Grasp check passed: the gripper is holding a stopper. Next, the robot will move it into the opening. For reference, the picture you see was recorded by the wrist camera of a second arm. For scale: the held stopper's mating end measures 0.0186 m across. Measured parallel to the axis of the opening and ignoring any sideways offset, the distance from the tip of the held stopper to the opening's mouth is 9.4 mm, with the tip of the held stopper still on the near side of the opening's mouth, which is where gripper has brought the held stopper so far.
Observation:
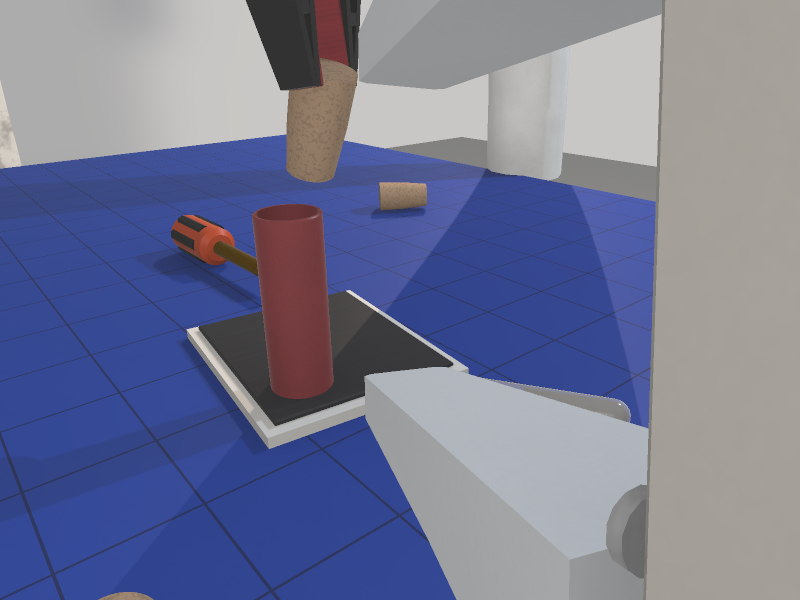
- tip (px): [310, 170]
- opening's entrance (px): [287, 212]
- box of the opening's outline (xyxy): [255, 204, 318, 220]
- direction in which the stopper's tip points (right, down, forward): [-0.21, 0.78, 0.59]
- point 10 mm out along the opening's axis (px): [284, 179]
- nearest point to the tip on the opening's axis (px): [284, 181]
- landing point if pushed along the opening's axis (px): [312, 199]

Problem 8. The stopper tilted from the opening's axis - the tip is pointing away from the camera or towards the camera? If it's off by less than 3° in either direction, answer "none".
away

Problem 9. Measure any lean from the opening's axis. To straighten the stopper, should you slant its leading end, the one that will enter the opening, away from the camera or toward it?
toward

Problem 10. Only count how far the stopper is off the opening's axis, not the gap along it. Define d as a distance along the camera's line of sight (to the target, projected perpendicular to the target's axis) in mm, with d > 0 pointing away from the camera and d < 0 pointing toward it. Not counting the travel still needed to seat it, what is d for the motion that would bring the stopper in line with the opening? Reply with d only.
-15

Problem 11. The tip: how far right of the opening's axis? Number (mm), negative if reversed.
8

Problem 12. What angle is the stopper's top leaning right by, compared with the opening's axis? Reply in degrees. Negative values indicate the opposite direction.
11

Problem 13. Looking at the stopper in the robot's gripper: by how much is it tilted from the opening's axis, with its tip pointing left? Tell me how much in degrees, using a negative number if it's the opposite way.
11
